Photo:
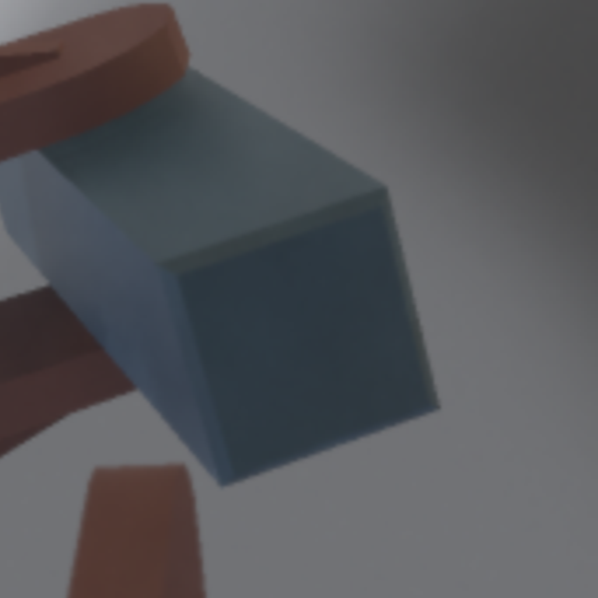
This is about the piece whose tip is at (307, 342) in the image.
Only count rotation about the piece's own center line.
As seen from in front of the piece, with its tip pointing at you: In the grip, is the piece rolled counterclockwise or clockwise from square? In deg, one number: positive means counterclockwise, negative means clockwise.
-6

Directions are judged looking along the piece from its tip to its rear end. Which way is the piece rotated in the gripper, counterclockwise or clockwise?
clockwise

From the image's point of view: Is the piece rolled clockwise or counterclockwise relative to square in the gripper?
clockwise
